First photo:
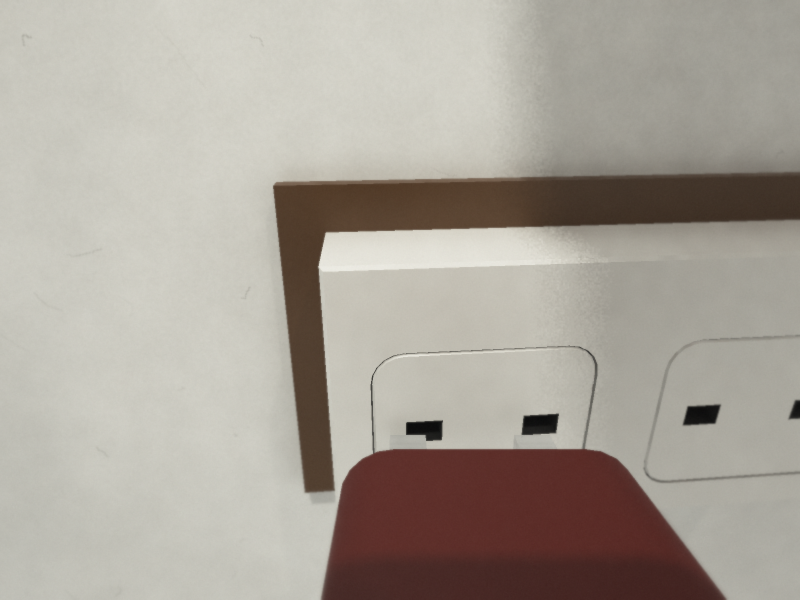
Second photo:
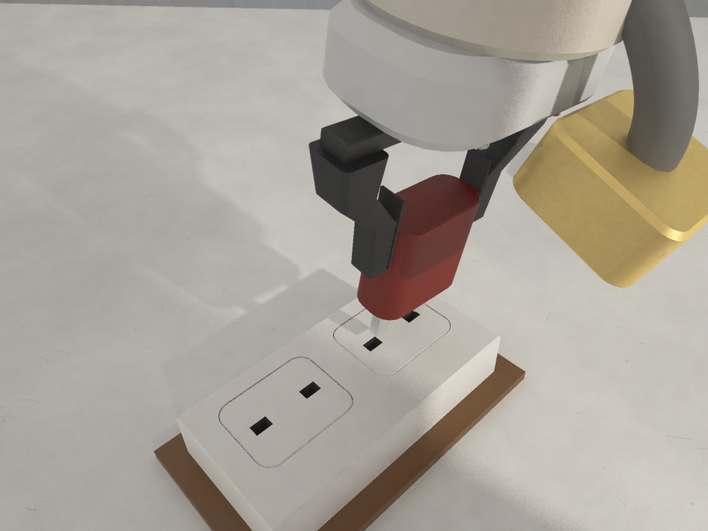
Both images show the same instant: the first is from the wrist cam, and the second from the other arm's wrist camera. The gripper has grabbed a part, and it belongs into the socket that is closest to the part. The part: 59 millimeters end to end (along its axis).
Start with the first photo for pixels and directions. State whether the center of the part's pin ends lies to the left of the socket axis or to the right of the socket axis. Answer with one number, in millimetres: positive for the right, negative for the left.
-3.3
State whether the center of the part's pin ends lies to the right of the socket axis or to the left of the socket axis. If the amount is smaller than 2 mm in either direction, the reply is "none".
left
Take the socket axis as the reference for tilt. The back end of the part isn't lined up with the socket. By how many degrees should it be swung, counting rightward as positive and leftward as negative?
+2°
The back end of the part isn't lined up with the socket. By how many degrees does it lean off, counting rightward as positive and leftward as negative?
-2°
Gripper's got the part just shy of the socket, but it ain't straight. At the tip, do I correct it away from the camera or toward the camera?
Toward
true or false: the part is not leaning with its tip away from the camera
false
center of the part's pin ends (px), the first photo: [468, 443]
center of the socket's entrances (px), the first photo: [482, 427]
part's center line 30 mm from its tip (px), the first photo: [502, 577]
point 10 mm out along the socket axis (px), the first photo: [497, 464]
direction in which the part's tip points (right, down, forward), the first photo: [0.00, -0.25, 0.97]
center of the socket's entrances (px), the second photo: [392, 329]
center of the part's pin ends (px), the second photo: [397, 318]
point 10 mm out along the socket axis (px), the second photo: [392, 311]
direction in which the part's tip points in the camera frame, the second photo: [-0.13, 0.73, 0.67]
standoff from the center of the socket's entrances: 3.8 mm
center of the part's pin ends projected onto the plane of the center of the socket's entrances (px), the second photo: [397, 324]
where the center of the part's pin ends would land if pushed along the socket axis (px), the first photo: [464, 430]
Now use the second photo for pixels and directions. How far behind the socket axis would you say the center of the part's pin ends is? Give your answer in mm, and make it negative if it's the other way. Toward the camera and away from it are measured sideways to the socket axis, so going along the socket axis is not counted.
+2.7
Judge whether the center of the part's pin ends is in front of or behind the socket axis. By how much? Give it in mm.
behind, 2.7 mm
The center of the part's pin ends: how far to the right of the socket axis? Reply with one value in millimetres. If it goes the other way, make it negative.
+2.1
